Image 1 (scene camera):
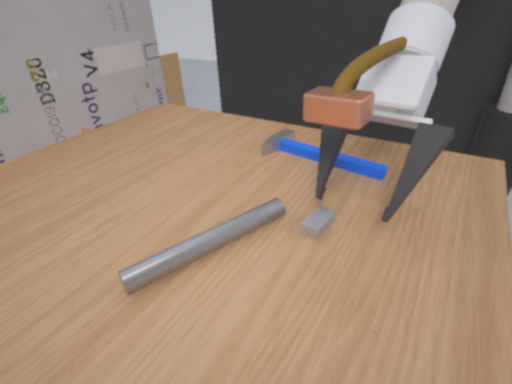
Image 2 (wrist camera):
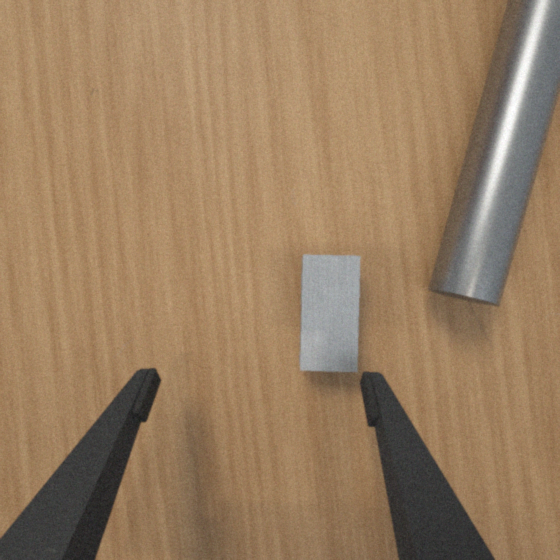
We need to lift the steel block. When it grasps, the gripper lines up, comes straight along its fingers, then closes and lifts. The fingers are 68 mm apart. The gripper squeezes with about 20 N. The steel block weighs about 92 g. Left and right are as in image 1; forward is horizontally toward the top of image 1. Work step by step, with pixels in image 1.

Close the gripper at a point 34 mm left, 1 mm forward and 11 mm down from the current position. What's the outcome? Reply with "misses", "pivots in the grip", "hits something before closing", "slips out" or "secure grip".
Open fingertips: (290, 207) and (346, 229)
Their height above the table: 11 mm
Way in: clear.
The fingers overlap it by 6 mm from their tips.
Width at the pads: 20 mm
Once gripped, the pads press on it head-on.
Weight: about 92 g
Center of mass: (318, 222)
The pads can hold that.
Answer: secure grip
